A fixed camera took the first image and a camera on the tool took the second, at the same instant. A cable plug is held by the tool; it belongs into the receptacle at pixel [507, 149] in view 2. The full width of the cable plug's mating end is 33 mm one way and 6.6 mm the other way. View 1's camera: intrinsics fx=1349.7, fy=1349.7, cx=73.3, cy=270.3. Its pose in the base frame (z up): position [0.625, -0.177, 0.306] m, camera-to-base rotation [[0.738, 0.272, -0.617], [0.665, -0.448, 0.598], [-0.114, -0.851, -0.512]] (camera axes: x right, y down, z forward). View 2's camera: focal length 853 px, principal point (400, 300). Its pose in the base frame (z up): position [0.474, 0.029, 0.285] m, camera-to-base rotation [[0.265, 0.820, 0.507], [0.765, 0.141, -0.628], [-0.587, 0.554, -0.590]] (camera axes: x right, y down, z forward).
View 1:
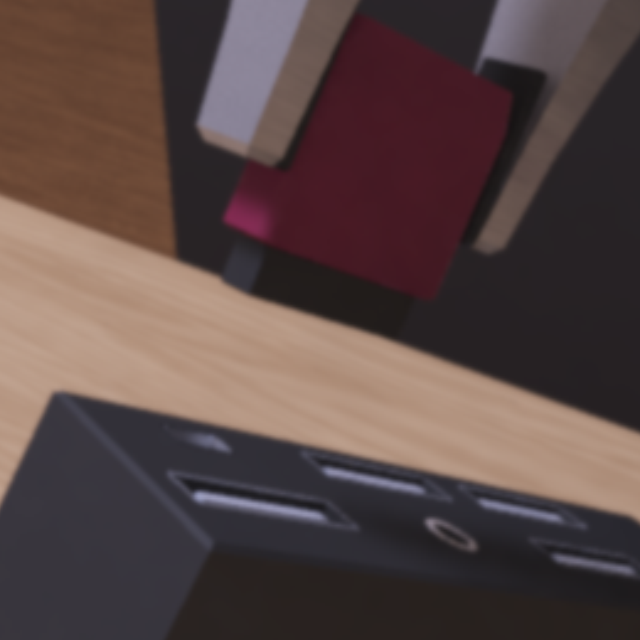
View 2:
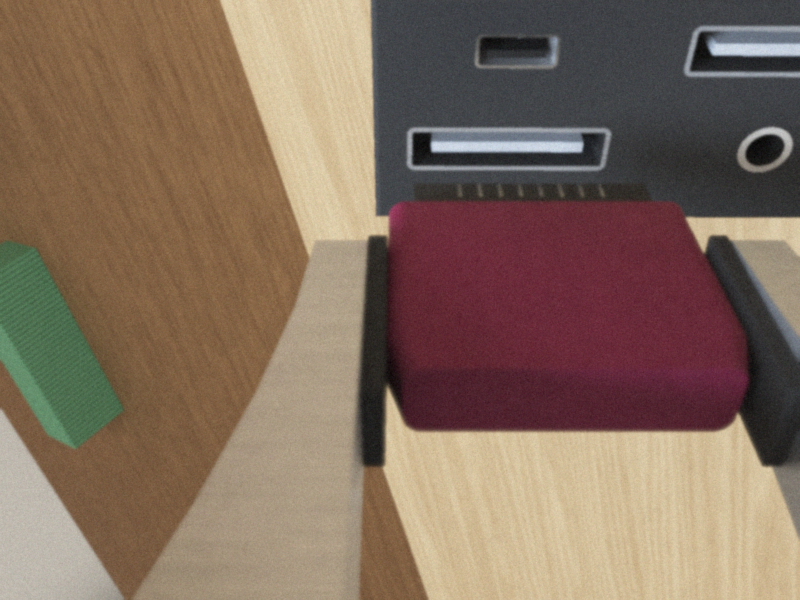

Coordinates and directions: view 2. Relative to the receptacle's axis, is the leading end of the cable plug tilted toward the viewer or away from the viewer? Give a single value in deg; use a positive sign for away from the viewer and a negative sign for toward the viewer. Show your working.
If it were straight, the cable plug would be seen about 37° from end-on
It's seen about 32° from end-on
Its rear end leans 37 - 32 = 5° toward the viewer, so its leading end points away from the viewer
Final answer: 5
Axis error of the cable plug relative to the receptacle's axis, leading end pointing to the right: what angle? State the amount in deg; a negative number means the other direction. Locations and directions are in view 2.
-2
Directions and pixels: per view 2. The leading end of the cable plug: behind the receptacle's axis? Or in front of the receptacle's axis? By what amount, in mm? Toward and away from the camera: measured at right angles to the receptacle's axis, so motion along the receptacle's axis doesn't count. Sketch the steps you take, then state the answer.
View 2: leading end at (526, 202), receptacle at (507, 149)
View 1: leading end at (311, 313), receptacle at (266, 502)
Let g be the gap along the axis, d the offset away from view 2's camera, and s the offset to the right in view 2
s ≈ 1.6 mm
In view 2 it looks 7.9 mm out along the axis: 0.56 g + 0.83 d - 0.01 s = 7.9
In view 1 it looks 27.7 mm out along the axis: 0.96 g - 0.14 d + 0.26 s = 27.7
Solving: g = 27.1 mm, d = -8.8 mm
Final answer: In front, 8.8 mm
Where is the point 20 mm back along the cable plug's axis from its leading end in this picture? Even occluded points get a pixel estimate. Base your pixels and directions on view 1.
(364, 187)
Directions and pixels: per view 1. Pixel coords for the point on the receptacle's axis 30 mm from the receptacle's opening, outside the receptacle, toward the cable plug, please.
(359, 323)
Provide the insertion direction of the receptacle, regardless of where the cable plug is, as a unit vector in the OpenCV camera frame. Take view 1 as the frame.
[-0.41, 0.89, 0.20]
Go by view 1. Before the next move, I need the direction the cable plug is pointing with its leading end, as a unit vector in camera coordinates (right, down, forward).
[-0.37, 0.92, 0.12]
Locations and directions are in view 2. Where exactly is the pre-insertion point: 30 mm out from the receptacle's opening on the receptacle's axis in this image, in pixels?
(524, 261)
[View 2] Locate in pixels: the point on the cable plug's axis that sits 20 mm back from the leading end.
(545, 283)
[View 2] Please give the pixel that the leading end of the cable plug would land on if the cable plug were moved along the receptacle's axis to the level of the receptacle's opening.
(509, 104)
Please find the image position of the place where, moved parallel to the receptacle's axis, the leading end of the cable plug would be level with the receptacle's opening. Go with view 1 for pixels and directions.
(230, 470)
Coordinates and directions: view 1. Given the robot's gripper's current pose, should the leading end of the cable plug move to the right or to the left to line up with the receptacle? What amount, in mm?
Right, 6.8 mm
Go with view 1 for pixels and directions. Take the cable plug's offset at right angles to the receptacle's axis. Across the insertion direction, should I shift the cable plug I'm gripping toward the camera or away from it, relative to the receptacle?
I should shift it toward the camera.
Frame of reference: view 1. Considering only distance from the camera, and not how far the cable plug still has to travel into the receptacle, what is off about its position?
It is too far from the camera
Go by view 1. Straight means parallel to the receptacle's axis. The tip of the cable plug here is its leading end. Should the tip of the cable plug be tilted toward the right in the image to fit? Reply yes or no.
no
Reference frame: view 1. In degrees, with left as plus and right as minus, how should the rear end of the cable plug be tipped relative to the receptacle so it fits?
-4°
